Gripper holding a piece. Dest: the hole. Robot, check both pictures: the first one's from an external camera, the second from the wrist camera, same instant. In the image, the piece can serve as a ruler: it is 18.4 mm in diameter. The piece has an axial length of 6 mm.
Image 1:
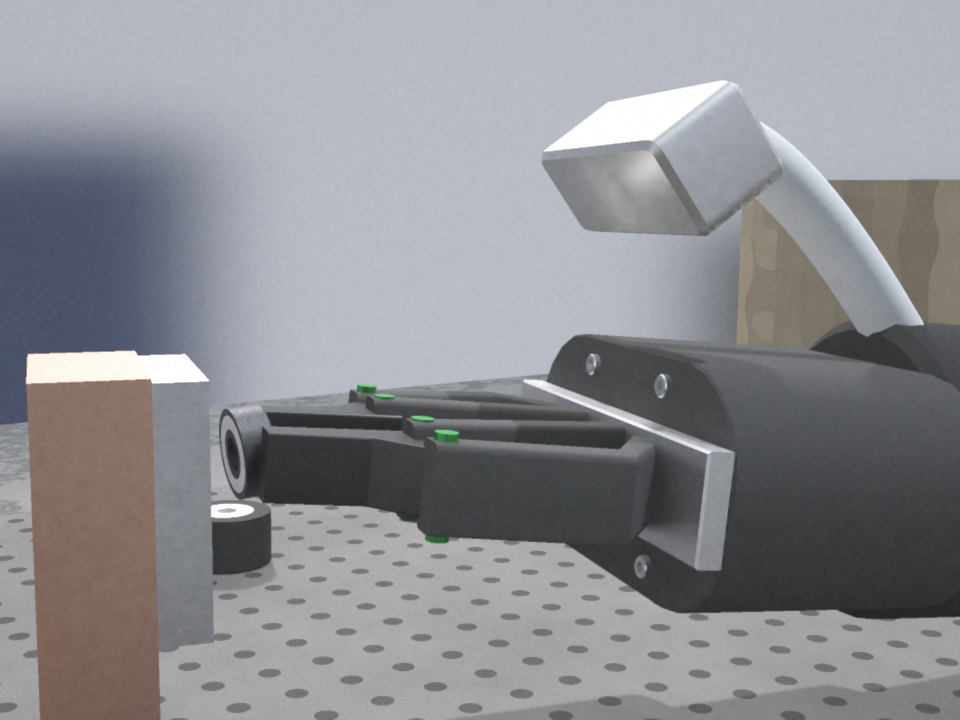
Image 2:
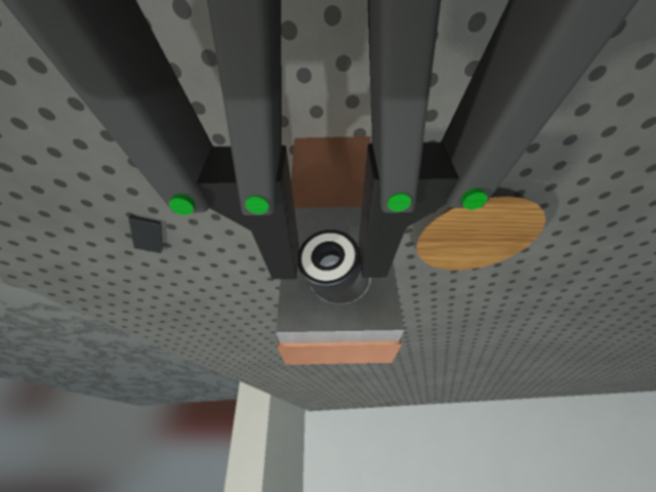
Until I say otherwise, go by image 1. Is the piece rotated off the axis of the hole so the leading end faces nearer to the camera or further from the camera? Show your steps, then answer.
Leading end at [232, 454]
10 mm back along its center line: [280, 445]
If it were straight, that would be at [282, 451]
The difference has a component of 1.0 px further from the camera
At about 0.91 px/mm, that's 1.0 / 0.91 = 1.1 mm
Its tail end leans asin(1.1 / 10) = 6° that way, so its leading end points nearer to the camera
Answer: Nearer
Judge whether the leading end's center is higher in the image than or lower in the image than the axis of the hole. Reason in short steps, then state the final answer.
Leading end at [232, 454], hole at [198, 462]
Gap along the axis ≈ 7.0 mm
Pushed straight in, it lands at [196, 456]
Its miss has a component of 6.2 px toward the top of the picture
Scale that way ≈ 5.13 px/mm
Offset = 6.2 / 5.13 = 1.2 mm
Answer: Higher
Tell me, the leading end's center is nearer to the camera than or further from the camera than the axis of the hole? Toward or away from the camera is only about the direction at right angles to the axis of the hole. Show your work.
Image 1: leading end at [232, 454], hole at [198, 462]
Image 2: leading end at [330, 265], hole at [339, 275]
Let g be the gap along the axis, d the offset away from image 1's camera, and s the offset downward in image 1
s ≈ -1.2 mm
In image 1 it looks 6.7 mm out along the axis: 0.99 g - 0.11 d = 6.7
In image 2 it looks -2.7 mm across the axis (right is positive): -0.99 d + 0.15 s = -2.7
Solving: g = 7.1 mm, d = 2.5 mm
Answer: Further
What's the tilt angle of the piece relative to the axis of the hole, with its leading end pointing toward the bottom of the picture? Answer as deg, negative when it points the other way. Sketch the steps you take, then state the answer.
Leading end at [232, 454]
10 mm back along its center line: [280, 445]
If it were straight, that would be at [282, 451]
The difference has a component of 5.8 px toward the top of the picture
At about 4.97 px/mm, that's 5.8 / 4.97 = 1.2 mm
Its tail end leans asin(1.2 / 10) = 7° that way, so its leading end points toward the bottom of the picture
Answer: 7
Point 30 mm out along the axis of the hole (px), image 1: [349, 453]
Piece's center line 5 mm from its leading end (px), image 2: [328, 257]
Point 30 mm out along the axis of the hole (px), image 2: [341, 213]
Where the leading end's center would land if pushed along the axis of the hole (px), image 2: [331, 277]
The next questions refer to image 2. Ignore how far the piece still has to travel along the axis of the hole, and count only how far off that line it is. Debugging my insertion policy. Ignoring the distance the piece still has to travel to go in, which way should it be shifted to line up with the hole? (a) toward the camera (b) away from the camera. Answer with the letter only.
b
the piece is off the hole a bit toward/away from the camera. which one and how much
toward, 0.7 mm
